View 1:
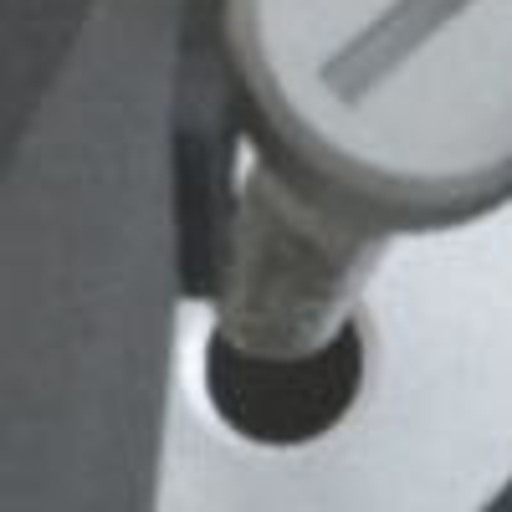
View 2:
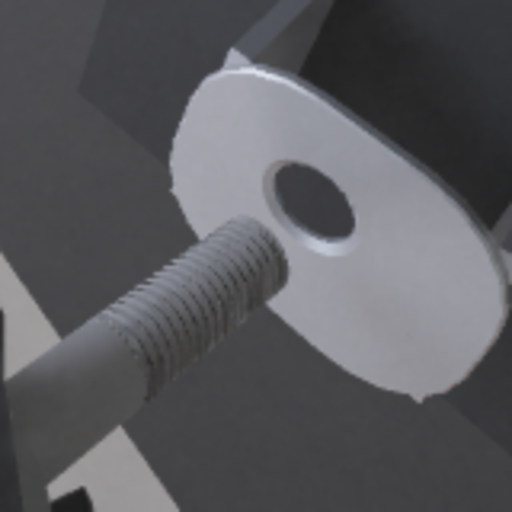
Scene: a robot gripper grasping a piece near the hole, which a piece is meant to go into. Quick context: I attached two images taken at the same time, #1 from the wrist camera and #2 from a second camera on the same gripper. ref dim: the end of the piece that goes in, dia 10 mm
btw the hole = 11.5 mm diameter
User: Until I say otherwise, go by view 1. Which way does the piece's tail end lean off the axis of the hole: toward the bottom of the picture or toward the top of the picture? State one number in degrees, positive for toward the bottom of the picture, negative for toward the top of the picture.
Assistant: 0
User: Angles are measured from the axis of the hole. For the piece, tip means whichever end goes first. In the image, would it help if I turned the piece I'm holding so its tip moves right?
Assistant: Yes
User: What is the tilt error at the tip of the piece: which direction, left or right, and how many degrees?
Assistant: Left, 11°
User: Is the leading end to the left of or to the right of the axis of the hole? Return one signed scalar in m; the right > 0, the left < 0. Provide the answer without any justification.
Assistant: 0.0000
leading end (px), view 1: (276, 287)
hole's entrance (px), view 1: (282, 359)
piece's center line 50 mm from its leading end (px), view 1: (415, 27)
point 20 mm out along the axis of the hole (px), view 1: (267, 281)
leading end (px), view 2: (256, 253)
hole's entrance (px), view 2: (310, 207)
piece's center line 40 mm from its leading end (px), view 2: (25, 431)
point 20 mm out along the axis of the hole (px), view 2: (228, 310)
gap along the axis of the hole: 0.0098 m
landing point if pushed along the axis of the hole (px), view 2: (295, 206)
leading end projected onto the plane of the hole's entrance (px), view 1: (284, 325)
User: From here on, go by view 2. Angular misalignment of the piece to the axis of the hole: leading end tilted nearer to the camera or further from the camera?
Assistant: further
